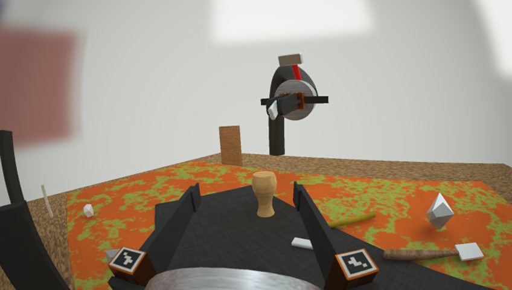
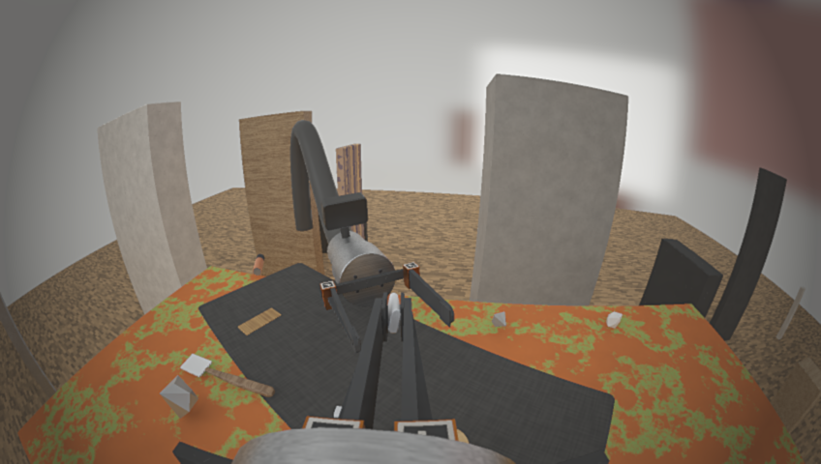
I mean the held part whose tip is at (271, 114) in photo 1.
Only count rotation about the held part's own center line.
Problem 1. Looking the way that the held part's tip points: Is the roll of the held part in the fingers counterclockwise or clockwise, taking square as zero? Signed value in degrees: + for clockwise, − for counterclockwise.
13
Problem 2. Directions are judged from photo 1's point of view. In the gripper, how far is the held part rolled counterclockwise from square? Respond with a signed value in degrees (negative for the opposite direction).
13
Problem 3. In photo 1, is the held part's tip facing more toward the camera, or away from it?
Toward
